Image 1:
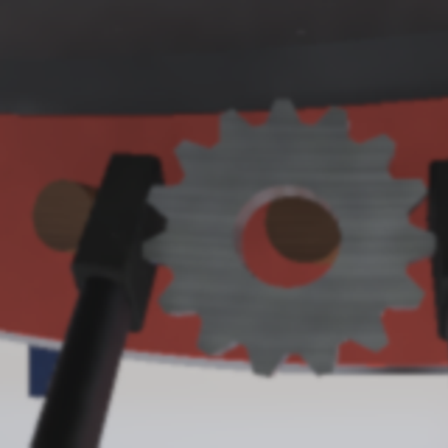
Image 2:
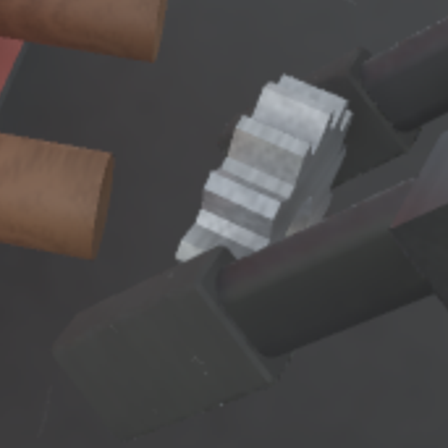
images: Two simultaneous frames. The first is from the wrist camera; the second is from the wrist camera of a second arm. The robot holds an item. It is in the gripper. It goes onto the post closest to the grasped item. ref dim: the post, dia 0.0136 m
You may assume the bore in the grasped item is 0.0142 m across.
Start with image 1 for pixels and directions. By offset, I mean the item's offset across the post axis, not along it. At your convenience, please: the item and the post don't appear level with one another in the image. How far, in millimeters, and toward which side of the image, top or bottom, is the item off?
Toward the bottom, 3.5 mm
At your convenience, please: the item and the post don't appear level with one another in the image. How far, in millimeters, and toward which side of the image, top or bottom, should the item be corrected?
Toward the top, 3.5 mm
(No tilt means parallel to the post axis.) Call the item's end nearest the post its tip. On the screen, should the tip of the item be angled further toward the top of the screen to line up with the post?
Yes
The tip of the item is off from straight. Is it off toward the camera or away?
away
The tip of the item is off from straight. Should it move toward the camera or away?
toward
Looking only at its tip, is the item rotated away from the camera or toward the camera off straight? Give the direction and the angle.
Away from the camera, 16°
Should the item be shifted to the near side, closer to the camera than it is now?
No
